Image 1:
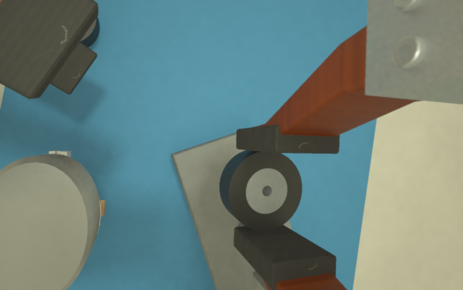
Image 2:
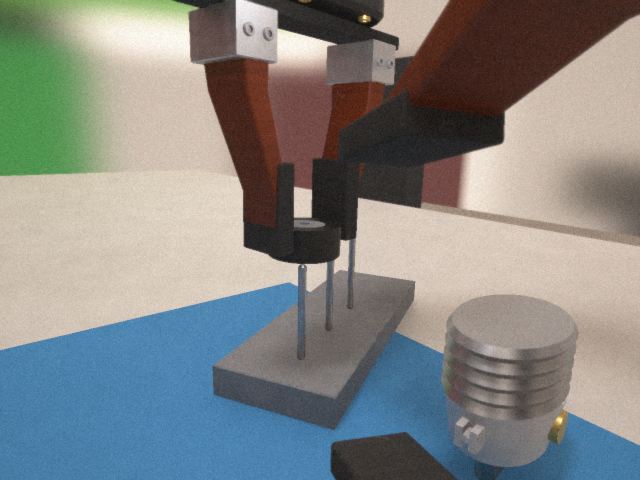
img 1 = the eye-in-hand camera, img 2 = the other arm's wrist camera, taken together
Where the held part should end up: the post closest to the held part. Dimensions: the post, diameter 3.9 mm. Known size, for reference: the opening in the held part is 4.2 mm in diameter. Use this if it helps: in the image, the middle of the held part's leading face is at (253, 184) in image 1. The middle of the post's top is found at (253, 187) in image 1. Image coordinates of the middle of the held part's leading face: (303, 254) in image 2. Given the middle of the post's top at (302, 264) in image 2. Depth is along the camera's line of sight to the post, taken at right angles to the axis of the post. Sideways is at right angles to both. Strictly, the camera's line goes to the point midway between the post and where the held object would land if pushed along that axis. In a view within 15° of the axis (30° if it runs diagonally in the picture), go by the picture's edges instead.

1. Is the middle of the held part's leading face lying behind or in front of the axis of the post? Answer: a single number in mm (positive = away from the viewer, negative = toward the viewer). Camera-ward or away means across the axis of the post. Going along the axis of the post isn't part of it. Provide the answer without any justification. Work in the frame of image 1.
-3.0
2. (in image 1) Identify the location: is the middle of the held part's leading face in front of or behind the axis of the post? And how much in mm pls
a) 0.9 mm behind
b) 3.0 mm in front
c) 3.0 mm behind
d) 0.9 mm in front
b
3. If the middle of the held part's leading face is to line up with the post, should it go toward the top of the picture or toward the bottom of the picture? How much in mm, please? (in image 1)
Down, 0.9 mm
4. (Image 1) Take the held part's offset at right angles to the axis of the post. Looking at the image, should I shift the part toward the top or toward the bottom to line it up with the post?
Shift it toward the bottom of the image.
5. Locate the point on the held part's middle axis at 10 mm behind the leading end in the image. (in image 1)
(262, 189)
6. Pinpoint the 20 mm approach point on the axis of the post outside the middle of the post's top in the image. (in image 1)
(273, 195)
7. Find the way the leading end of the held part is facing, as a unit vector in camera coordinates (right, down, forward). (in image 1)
[-0.31, -0.04, 0.95]
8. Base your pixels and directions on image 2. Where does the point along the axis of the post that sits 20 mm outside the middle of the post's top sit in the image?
(303, 221)
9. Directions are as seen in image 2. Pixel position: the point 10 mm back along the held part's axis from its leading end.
(304, 232)
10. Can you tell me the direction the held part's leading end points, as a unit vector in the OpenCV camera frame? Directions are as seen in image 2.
[-0.04, 0.98, 0.20]
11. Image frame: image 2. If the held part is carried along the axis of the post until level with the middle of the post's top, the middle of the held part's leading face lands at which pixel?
(303, 266)
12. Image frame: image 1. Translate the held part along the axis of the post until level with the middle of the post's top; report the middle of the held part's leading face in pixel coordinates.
(248, 182)
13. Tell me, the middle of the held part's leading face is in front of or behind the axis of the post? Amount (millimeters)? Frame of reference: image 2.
In front, 3.1 mm
